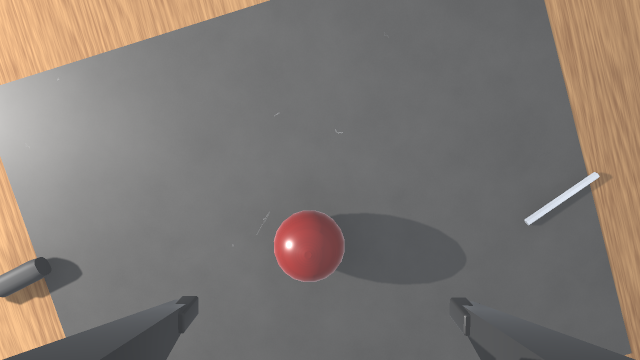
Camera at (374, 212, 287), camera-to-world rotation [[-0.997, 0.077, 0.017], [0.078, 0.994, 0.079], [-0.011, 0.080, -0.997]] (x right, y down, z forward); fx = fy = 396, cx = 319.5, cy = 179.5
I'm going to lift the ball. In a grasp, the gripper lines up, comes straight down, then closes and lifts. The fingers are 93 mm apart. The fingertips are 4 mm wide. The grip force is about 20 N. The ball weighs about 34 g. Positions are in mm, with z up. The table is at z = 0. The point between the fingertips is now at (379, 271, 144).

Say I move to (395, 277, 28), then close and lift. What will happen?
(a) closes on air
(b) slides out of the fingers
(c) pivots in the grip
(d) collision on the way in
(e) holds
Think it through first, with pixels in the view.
Open fingertips: (230, 246) and (370, 247)
Their height above the table: 28 mm
Way in: clear.
The fingers overlap it by 20 mm from their tips.
Width at the pads: 45 mm
Once gripped, the pads press on it about 10° from head-on.
Weight: about 34 g
Center of mass: (309, 245), 1 mm horizontally from the middle of where it's gripped
The pads can hold that.
Answer: e
